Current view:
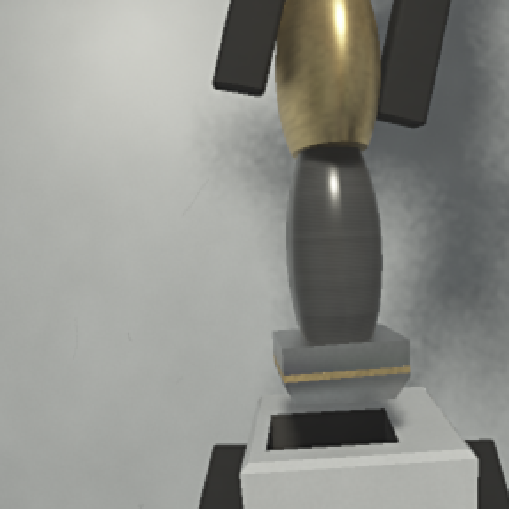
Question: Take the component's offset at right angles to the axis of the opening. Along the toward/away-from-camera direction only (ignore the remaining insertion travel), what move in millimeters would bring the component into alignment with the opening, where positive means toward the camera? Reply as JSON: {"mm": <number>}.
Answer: {"mm": -7}
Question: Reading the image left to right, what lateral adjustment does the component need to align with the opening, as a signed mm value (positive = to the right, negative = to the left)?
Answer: -2 mm
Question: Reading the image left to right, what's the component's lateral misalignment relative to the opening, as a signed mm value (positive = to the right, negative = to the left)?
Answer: +2 mm
